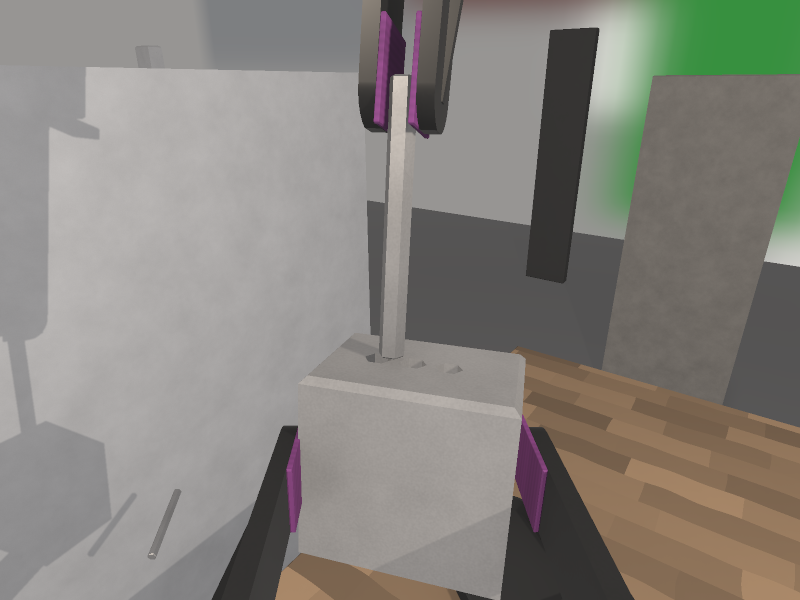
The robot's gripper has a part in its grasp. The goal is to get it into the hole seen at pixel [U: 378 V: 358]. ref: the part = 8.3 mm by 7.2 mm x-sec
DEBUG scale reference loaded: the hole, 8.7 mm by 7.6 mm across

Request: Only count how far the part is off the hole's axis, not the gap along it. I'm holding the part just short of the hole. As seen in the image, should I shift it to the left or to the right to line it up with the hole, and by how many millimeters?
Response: To the left, 4.1 mm
